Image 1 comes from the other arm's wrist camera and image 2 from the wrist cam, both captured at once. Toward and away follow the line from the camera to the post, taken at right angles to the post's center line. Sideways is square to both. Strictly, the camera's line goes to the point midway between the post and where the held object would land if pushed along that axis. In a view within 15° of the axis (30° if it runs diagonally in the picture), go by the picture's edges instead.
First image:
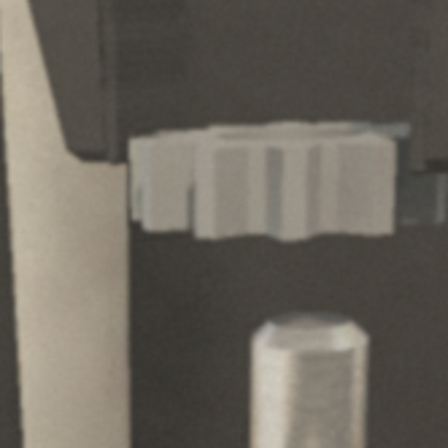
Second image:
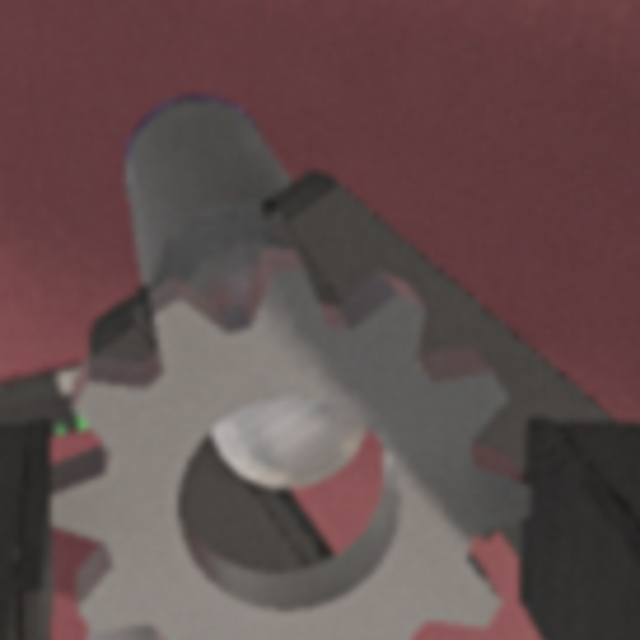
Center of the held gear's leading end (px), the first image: (289, 214)
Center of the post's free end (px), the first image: (310, 320)
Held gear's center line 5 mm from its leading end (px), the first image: (289, 166)
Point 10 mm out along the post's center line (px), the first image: (311, 227)
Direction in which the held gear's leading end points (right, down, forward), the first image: [0.04, 0.94, 0.33]
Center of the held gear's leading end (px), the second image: (277, 473)
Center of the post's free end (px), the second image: (291, 418)
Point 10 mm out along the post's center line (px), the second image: (304, 452)
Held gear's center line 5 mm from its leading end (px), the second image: (284, 492)
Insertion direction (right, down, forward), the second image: [0.08, -0.26, 0.96]
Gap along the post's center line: 11.4 mm
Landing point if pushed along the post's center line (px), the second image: (264, 432)
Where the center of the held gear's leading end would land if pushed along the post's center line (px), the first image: (287, 320)
